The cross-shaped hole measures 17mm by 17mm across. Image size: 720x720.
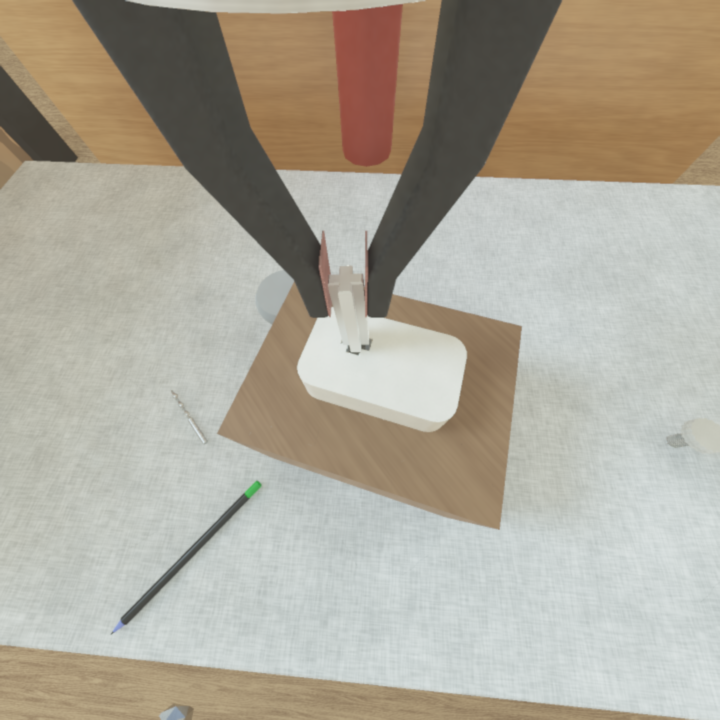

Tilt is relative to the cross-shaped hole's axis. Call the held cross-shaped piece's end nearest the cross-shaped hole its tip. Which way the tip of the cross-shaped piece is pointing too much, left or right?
It points too much to the right.

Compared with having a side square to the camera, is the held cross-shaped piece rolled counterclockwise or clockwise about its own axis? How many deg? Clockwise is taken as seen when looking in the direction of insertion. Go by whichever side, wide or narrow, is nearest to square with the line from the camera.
clockwise, 10 degrees

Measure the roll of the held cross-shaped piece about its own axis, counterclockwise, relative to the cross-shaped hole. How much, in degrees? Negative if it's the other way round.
17

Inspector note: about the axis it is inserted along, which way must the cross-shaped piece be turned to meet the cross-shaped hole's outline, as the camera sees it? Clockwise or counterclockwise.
clockwise

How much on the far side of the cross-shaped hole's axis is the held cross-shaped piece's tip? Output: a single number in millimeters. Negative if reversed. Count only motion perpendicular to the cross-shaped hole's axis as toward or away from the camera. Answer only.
-0.3

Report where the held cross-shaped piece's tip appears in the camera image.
[356, 341]

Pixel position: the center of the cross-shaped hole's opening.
[356, 341]

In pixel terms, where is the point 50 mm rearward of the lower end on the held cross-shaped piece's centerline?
[346, 284]

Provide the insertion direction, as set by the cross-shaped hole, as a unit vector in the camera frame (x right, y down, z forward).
[0.01, 0.42, 0.91]

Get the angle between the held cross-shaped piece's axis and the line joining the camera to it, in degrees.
30 degrees

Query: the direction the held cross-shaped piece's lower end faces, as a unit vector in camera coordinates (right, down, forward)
[0.07, 0.43, 0.90]

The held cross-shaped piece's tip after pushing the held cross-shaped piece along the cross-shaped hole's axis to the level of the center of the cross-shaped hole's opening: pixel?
[356, 341]

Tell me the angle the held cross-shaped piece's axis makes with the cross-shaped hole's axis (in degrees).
4 degrees
